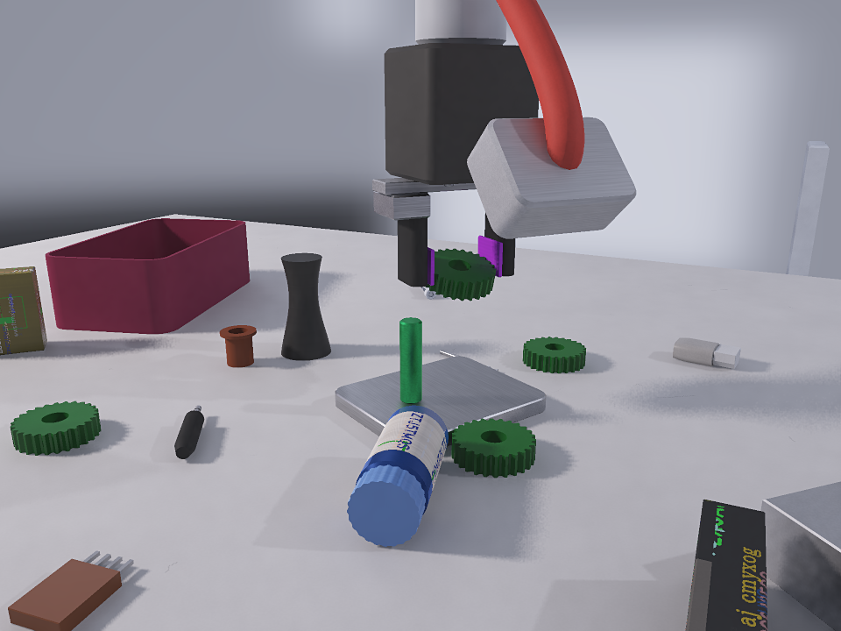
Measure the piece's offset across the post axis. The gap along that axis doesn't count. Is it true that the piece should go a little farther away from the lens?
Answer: No

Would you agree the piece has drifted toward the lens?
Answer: No

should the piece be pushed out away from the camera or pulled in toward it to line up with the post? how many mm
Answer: pulled in toward the camera, 27.7 mm

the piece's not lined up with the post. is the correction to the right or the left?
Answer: to the left

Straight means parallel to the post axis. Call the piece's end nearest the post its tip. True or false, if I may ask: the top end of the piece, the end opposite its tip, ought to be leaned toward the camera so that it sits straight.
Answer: False

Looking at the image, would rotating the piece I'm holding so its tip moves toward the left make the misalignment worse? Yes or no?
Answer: Yes

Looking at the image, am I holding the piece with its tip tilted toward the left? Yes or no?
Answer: Yes
